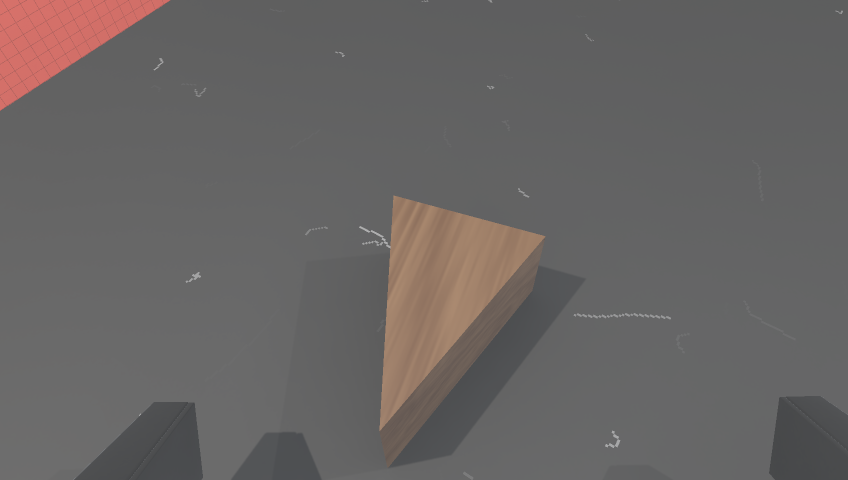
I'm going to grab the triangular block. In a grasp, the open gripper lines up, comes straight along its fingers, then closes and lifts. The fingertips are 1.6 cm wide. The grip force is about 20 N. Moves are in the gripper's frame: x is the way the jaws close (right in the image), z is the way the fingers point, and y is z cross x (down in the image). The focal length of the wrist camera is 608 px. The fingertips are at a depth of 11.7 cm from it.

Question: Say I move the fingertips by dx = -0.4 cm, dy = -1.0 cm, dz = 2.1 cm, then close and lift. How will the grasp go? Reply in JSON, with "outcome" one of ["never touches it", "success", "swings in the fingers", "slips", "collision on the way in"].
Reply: {"outcome": "success"}

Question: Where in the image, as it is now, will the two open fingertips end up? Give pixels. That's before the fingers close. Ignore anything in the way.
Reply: (212, 349) and (709, 344)

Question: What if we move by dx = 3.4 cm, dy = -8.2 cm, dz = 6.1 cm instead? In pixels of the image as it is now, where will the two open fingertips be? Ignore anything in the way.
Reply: (383, 25) and (813, 18)

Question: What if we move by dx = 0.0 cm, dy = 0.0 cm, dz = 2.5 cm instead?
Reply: (238, 380) and (713, 375)
